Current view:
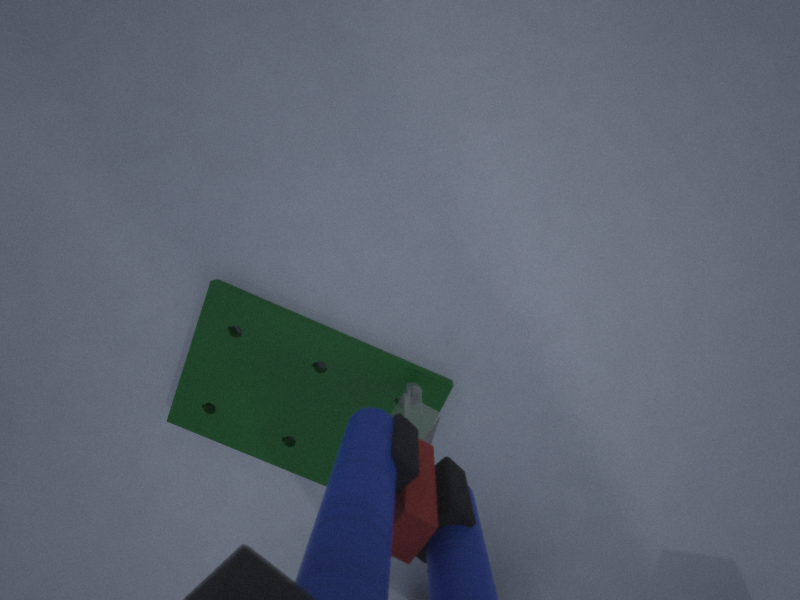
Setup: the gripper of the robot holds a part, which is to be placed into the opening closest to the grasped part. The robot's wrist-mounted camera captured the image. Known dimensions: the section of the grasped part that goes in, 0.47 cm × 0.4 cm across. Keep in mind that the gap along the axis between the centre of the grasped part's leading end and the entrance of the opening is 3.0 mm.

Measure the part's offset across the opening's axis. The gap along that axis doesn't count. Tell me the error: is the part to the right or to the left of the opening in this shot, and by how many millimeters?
To the right, 3.5 millimeters

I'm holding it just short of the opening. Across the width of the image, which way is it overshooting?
To the right.

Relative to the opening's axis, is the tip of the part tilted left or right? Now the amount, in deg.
Right, 1°

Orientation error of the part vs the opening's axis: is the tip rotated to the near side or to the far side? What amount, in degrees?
Near side, 3°

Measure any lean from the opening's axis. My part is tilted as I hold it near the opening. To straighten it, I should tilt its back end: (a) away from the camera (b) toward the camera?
b

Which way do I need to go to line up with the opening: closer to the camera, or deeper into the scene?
Deeper into the scene.

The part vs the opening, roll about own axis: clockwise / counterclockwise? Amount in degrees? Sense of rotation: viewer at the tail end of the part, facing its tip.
Clockwise, 6°
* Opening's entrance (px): (402, 402)
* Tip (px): (413, 387)
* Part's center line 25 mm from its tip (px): (411, 434)
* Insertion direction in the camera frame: [0.04, -0.21, 0.98]
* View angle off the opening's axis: 29°
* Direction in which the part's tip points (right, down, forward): [0.06, -0.26, 0.96]
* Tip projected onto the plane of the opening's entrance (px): (413, 383)
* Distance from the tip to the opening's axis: 8.4 mm
